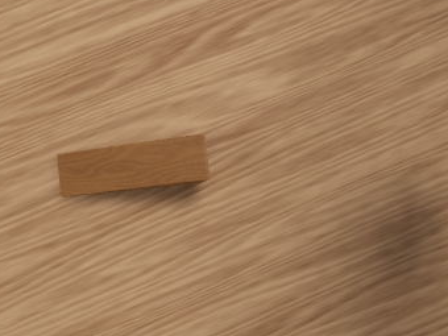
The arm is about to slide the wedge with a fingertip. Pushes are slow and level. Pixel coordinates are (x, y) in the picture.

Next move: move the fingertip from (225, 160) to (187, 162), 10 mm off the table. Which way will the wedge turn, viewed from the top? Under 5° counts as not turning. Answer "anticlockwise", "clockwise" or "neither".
neither
